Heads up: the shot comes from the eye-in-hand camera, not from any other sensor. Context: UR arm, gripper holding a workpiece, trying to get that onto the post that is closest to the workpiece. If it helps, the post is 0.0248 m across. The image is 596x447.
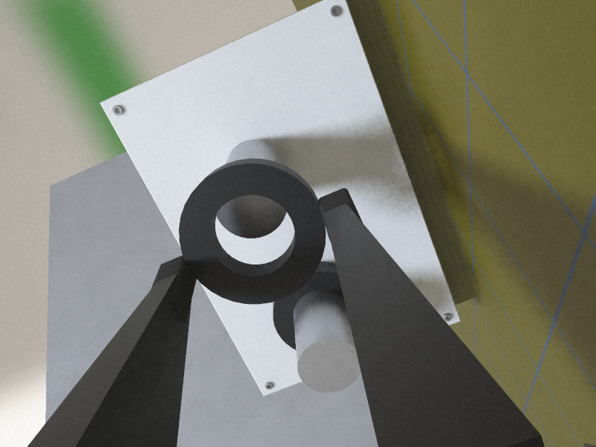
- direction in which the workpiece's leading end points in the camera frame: [-0.01, -0.26, 0.97]
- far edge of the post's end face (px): [247, 238]
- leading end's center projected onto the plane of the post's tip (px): [256, 214]
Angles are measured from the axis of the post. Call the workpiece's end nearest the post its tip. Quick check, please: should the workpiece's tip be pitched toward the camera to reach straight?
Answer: Yes
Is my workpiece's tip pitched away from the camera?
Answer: Yes.
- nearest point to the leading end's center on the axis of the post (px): [249, 216]
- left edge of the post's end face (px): [213, 200]
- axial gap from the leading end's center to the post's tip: 12.2 mm
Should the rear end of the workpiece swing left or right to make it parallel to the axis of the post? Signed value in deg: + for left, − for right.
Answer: -3
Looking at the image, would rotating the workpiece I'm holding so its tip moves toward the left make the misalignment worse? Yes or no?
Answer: No
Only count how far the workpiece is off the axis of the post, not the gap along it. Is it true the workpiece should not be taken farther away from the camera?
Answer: Yes
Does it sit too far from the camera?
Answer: Yes.
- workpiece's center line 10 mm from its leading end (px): [252, 235]
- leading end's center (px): [255, 226]
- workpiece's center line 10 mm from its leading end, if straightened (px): [254, 238]
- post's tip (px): [250, 204]
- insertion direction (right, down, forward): [-0.05, -0.35, 0.94]
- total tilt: 6°
